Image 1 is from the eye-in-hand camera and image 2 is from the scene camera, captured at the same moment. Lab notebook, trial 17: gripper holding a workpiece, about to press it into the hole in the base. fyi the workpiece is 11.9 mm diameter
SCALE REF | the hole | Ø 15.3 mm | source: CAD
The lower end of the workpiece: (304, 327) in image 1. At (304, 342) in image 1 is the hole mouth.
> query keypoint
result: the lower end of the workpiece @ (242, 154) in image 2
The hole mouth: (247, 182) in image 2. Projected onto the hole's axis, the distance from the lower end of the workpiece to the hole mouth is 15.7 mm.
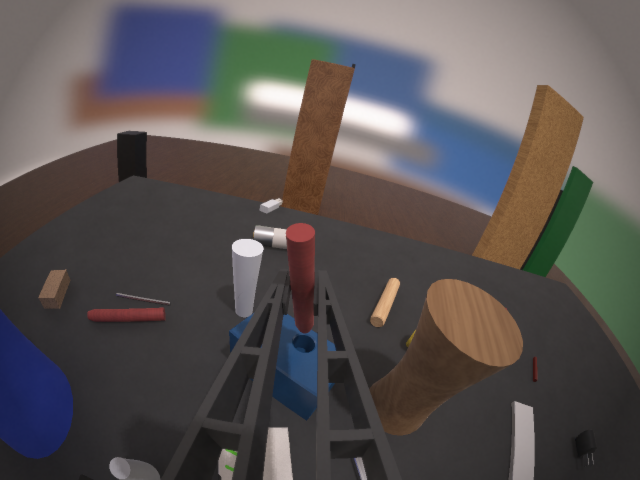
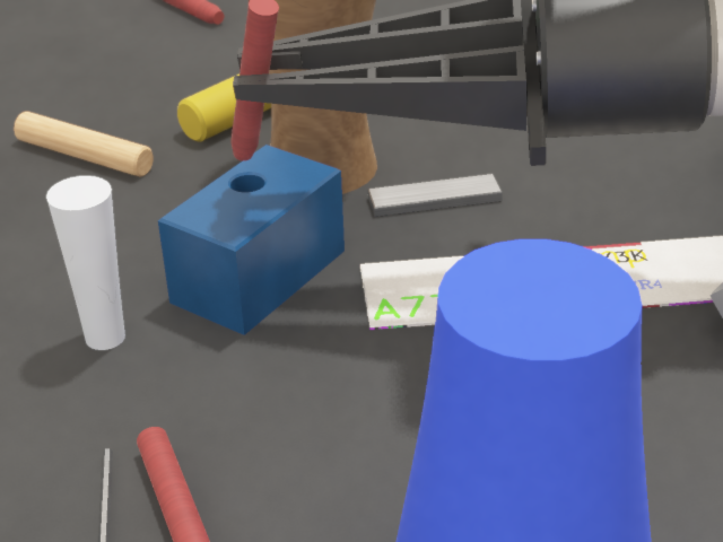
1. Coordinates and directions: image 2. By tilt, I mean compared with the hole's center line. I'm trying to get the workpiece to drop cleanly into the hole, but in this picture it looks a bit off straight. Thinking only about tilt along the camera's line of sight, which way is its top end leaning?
Toward the camera

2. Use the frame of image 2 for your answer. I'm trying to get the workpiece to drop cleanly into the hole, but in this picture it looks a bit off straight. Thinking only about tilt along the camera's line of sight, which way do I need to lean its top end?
Away from the camera

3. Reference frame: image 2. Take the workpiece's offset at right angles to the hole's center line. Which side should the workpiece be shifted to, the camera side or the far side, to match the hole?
The far side, 2.4 mm.

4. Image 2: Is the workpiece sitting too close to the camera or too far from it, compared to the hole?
Too close
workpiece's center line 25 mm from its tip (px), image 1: (303, 306)
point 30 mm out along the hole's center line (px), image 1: (313, 314)
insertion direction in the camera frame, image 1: [-0.22, 0.84, 0.49]
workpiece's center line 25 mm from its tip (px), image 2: (249, 111)
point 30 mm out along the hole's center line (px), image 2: (241, 122)
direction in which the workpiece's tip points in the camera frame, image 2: [-0.17, 0.66, 0.73]
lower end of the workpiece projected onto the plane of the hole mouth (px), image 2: (245, 184)
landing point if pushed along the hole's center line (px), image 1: (300, 341)
